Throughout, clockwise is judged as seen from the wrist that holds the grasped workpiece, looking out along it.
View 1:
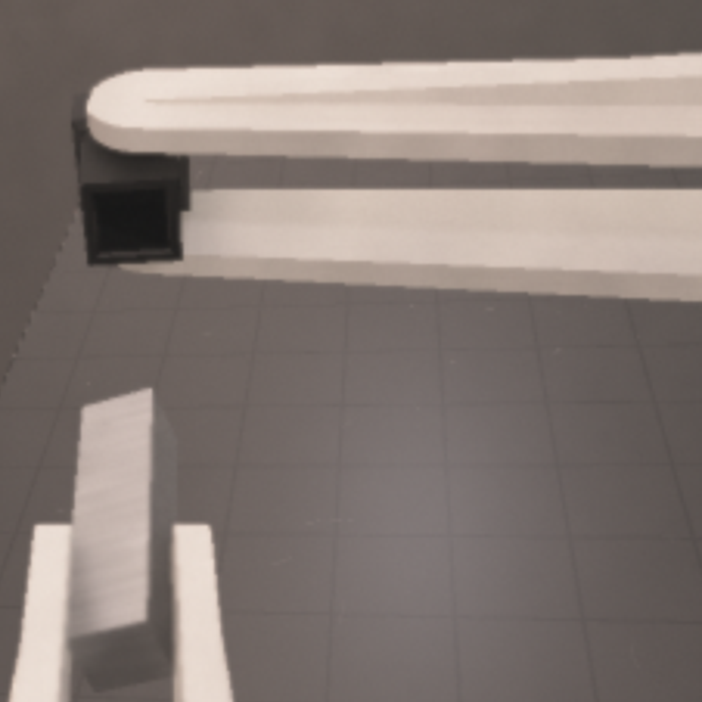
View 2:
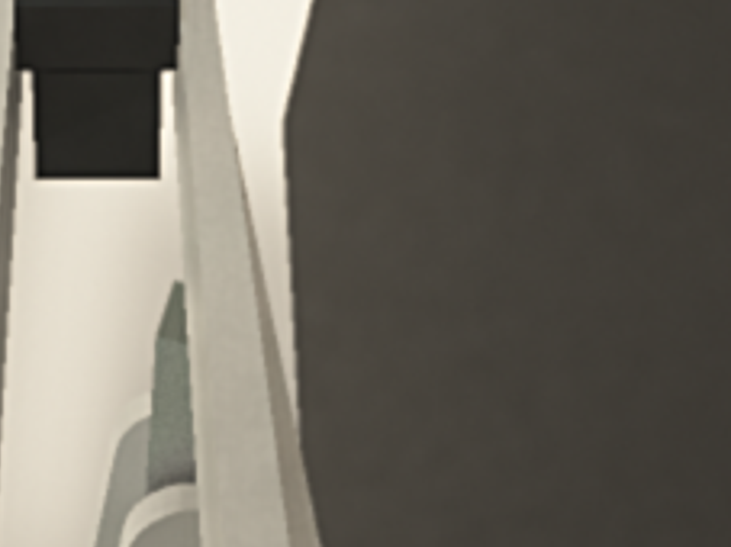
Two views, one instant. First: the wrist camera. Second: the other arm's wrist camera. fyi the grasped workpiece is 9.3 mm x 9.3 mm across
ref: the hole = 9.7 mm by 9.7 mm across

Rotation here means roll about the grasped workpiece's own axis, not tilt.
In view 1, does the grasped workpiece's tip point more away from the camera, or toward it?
away
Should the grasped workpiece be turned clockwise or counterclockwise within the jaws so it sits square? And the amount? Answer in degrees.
21 deg clockwise
